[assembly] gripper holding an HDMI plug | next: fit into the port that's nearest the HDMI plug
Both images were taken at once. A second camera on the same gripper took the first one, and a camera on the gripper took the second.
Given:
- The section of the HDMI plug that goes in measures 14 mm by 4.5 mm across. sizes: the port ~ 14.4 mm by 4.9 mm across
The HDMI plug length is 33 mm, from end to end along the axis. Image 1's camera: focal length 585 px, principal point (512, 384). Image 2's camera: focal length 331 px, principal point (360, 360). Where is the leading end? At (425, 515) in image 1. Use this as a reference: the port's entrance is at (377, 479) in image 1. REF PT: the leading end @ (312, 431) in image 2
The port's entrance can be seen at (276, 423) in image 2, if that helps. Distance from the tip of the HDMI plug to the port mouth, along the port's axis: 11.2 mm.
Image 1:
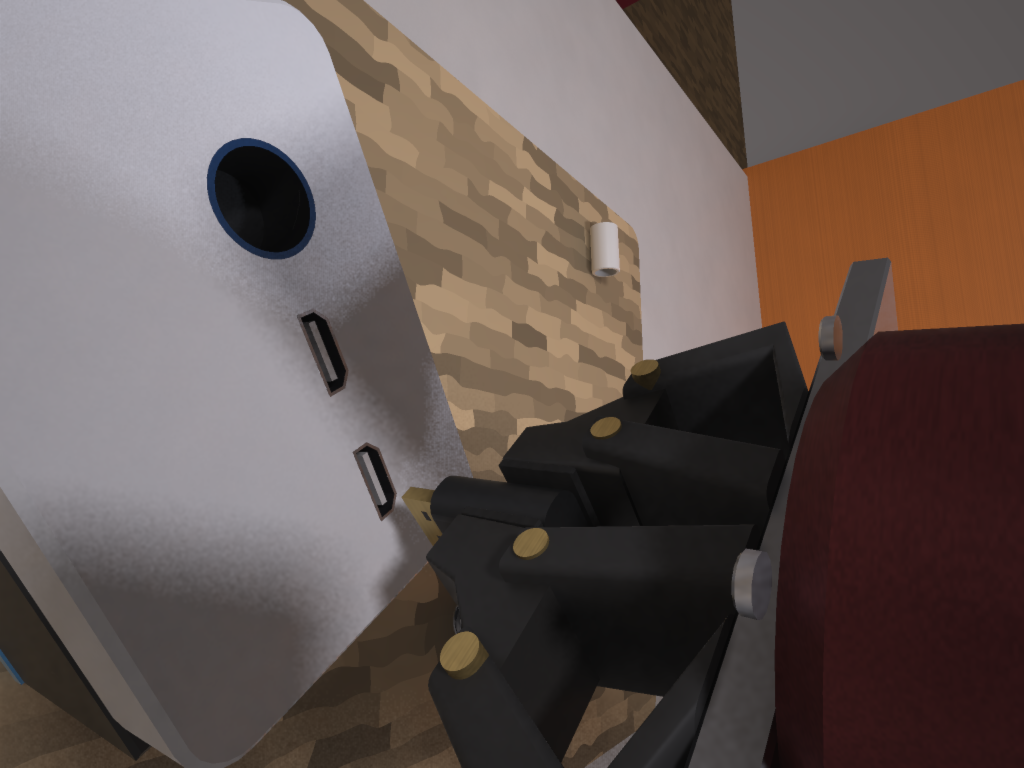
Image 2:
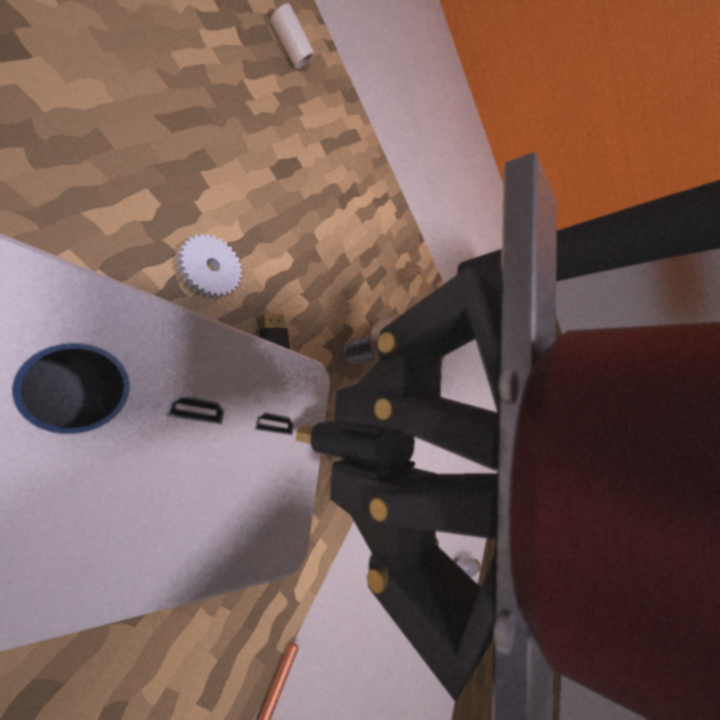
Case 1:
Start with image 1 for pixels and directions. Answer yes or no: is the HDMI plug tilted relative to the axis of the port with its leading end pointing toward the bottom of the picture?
no

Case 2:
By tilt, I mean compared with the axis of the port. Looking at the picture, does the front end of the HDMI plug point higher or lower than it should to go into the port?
higher

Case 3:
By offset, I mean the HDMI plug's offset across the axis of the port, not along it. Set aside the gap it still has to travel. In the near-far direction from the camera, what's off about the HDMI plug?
It's too far from the camera.

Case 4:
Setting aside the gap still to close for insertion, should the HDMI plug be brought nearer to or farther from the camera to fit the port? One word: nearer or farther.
nearer

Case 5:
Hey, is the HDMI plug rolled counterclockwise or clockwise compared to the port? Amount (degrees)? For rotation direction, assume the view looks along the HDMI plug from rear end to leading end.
counterclockwise, 11.4°

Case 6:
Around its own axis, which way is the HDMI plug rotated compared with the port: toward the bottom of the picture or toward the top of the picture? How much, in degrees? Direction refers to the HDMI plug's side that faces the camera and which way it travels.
down, 11.4°

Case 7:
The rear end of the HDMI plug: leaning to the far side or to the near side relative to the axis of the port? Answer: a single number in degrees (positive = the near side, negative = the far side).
4.6

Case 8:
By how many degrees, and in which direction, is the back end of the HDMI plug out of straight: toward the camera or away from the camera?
4.6°, toward the camera

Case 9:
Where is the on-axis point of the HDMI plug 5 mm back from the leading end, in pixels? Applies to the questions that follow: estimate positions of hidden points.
(444, 519)

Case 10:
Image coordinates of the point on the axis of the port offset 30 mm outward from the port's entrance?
(503, 487)

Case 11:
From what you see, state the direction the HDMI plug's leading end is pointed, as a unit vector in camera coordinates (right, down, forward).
[-0.77, 0.01, 0.64]

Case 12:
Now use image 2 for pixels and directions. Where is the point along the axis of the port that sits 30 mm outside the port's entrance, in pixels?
(343, 425)

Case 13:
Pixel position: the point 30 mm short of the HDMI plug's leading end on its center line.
(387, 446)

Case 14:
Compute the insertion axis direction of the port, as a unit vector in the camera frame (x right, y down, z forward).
[-0.78, 0.10, 0.61]

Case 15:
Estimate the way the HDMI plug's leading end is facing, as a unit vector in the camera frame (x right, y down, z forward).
[-0.77, 0.01, 0.64]

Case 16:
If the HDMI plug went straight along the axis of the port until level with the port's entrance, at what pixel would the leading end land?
(290, 430)

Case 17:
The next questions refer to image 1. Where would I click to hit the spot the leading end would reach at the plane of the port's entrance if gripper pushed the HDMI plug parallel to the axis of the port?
(383, 511)

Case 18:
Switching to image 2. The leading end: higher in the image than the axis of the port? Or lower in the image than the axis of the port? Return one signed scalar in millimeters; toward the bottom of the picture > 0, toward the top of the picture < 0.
2.1

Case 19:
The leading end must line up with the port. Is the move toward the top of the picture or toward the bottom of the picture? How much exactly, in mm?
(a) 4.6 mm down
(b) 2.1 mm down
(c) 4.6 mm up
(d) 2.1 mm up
d
